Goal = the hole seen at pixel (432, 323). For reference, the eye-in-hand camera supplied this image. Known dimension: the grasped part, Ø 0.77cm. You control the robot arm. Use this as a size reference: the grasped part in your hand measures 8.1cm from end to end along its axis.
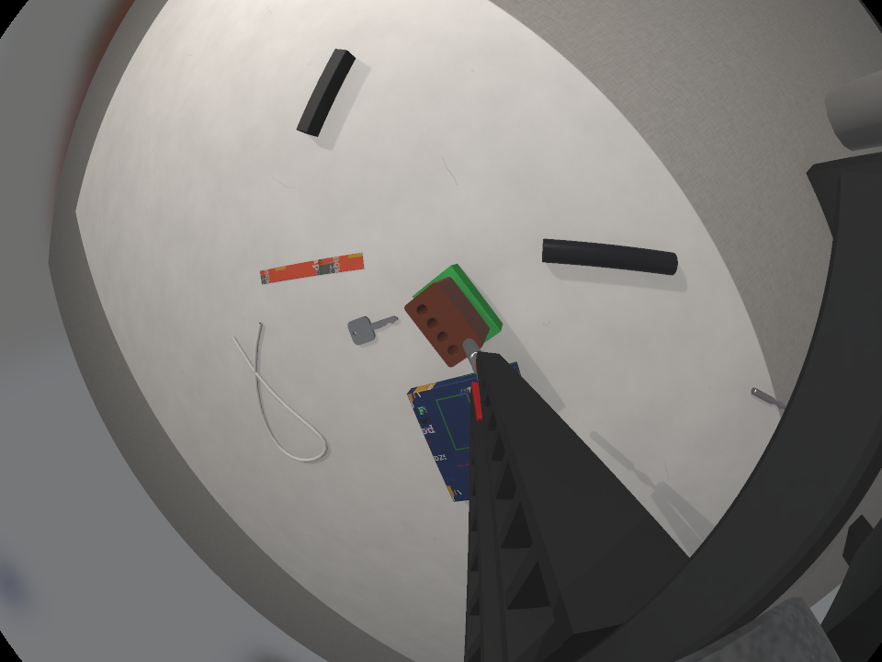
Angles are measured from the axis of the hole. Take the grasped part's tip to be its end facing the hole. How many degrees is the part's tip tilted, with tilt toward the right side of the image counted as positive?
-15.5°
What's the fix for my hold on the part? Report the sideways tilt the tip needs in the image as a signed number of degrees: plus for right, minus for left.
15.5°
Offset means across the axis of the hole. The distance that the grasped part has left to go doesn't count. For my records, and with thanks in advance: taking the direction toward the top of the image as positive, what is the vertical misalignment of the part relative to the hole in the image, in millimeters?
-3.1 mm
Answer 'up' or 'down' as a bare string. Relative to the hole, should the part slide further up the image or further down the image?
up
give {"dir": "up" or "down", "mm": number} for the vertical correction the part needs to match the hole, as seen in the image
{"dir": "up", "mm": 3.1}
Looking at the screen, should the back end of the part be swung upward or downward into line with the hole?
downward
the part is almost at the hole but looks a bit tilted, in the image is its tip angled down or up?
its tip is angled down.
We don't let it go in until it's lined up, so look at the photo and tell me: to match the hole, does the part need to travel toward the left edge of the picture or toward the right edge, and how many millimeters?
Toward the left edge, 30.4 mm
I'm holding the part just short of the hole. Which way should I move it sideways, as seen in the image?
Left.
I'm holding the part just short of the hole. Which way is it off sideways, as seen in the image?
Right.
